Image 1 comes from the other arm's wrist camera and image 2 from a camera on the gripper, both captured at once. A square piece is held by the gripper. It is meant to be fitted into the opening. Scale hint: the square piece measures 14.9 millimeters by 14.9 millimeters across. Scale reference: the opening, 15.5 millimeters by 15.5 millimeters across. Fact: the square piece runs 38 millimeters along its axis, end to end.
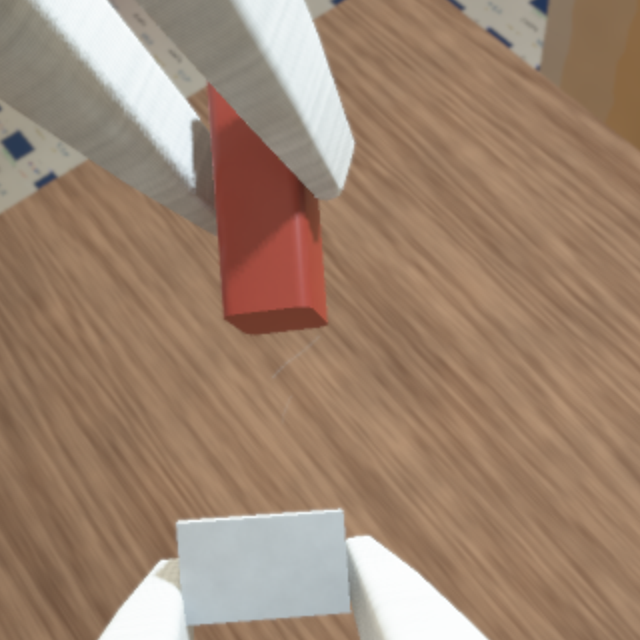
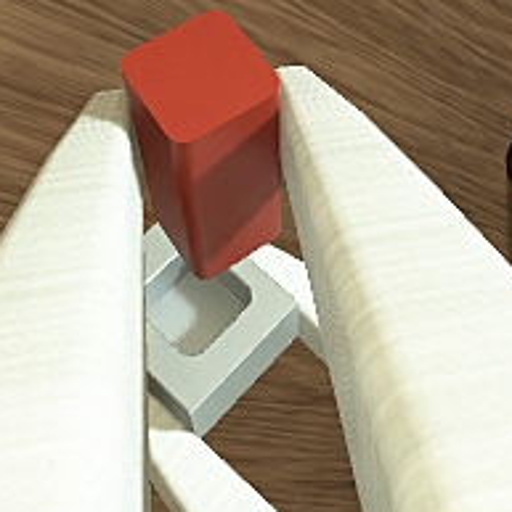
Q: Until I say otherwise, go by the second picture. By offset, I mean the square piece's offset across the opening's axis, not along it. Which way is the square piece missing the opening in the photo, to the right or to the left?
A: It's missing it to the right.
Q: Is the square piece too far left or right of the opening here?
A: right
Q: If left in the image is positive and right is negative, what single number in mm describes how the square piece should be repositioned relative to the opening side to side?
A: +5.7 mm
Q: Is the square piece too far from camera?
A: No
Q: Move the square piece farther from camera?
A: Yes
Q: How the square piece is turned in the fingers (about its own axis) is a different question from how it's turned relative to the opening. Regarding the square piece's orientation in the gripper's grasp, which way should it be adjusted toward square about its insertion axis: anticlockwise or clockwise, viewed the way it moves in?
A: Clockwise
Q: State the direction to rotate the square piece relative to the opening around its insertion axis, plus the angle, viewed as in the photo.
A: counterclockwise, 13°
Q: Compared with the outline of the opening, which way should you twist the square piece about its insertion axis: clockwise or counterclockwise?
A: Twist it counterclockwise.
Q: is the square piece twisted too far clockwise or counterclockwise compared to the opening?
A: clockwise
